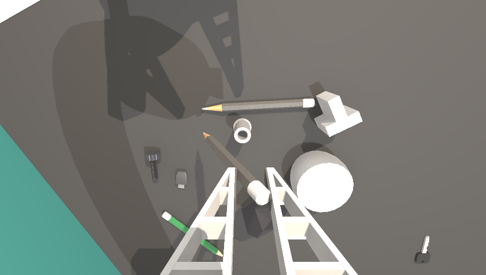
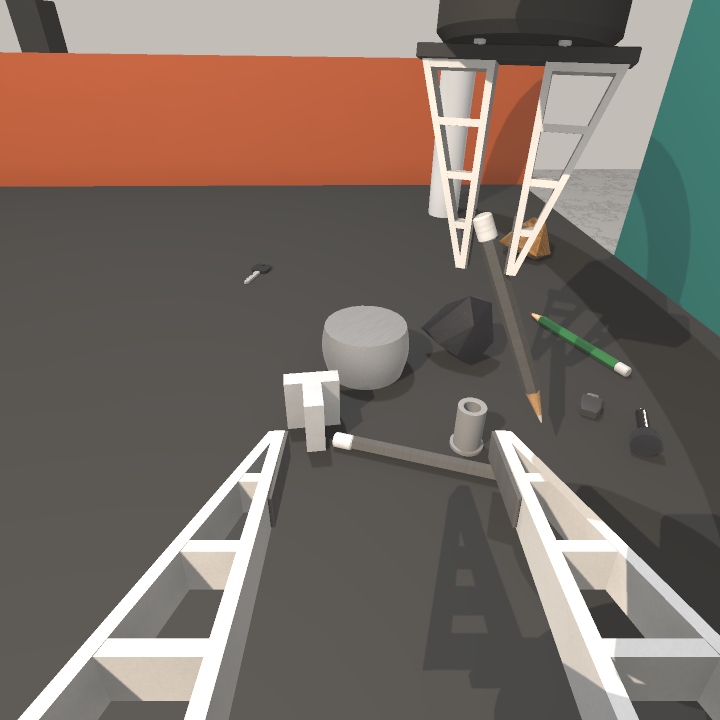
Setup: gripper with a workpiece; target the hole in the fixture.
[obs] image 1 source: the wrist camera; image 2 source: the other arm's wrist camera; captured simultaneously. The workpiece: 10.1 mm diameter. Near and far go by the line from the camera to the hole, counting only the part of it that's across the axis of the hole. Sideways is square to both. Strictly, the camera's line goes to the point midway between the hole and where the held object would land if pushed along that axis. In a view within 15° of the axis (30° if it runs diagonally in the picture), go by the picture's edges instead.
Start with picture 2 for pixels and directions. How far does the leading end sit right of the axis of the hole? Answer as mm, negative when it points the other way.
42.3
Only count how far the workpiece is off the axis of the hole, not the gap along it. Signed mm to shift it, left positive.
42.3 mm
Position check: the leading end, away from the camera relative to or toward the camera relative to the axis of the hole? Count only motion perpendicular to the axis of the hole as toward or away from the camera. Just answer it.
toward
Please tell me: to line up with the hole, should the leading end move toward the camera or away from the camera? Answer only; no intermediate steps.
away
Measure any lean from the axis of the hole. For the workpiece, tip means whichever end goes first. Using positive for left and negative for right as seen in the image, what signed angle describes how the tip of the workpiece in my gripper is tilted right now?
-24°
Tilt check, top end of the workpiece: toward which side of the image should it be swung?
Right
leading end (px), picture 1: (203, 133)
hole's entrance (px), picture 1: (242, 135)
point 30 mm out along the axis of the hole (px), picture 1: (242, 145)
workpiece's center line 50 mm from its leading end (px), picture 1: (218, 148)
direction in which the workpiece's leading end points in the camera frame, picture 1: [-0.41, -0.29, 0.87]
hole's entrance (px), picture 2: (472, 406)
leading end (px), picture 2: (541, 422)
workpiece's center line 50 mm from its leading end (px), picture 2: (521, 352)
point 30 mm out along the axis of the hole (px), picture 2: (479, 368)
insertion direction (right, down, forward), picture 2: [-0.01, 0.83, 0.55]
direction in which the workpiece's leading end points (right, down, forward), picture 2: [0.37, 0.84, 0.39]
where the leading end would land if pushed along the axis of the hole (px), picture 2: (540, 425)
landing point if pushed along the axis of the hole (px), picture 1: (204, 132)
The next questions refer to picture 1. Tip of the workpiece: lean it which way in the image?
Right
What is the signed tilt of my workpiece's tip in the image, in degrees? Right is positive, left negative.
-23°
